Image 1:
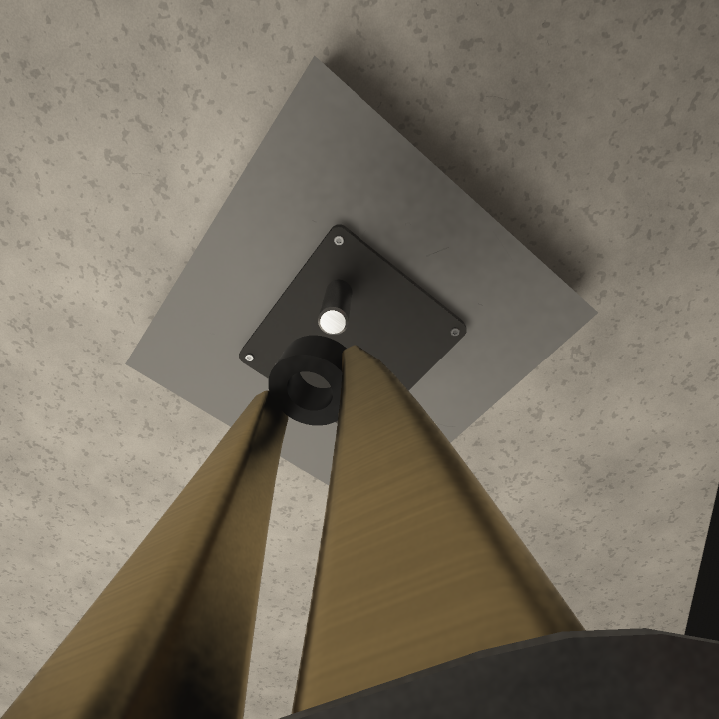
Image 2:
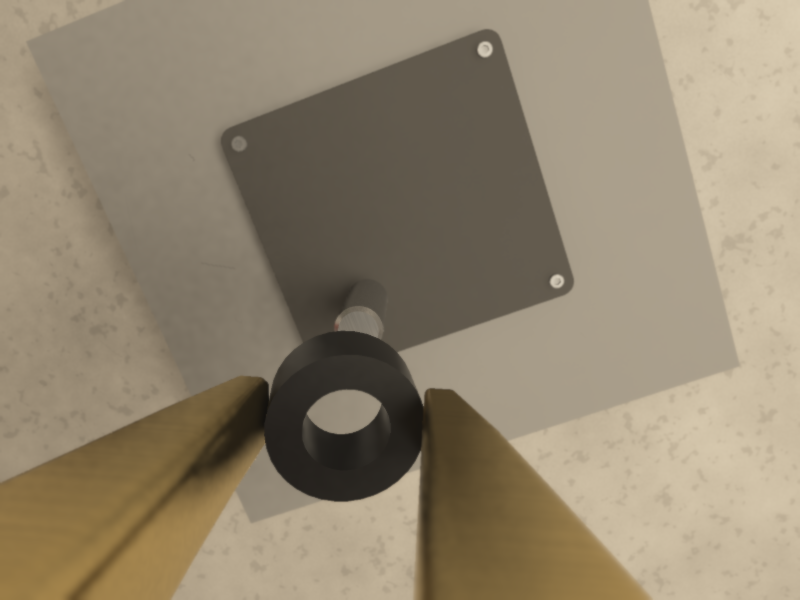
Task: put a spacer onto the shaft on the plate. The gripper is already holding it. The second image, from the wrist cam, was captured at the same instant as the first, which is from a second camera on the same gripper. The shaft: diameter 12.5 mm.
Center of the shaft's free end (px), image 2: [358, 331]
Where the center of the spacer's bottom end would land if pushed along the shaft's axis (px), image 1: [330, 321]
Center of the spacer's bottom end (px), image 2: [343, 398]
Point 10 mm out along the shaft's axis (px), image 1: [330, 332]
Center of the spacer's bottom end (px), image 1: [319, 370]
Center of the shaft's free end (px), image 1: [332, 321]
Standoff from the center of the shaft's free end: 41 mm
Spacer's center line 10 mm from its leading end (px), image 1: [311, 387]

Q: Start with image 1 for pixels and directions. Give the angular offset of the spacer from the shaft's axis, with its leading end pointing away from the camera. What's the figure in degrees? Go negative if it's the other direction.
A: -4.9

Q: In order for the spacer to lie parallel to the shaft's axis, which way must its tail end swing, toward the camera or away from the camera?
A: Toward
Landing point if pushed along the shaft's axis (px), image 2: [360, 333]
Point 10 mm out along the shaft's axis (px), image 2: [354, 343]
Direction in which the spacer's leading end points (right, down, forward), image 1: [0.18, -0.51, 0.84]
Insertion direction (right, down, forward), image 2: [0.01, -0.21, 0.98]

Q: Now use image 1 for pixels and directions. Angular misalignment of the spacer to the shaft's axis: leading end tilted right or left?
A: Right

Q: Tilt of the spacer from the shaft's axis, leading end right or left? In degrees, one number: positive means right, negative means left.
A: 7.5

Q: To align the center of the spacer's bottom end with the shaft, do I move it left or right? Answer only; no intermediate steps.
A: Right

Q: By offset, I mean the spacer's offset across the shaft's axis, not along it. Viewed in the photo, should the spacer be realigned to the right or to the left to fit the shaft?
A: Right

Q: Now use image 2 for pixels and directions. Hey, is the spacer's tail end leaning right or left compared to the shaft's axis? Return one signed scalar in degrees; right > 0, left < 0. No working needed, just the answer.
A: 8.9
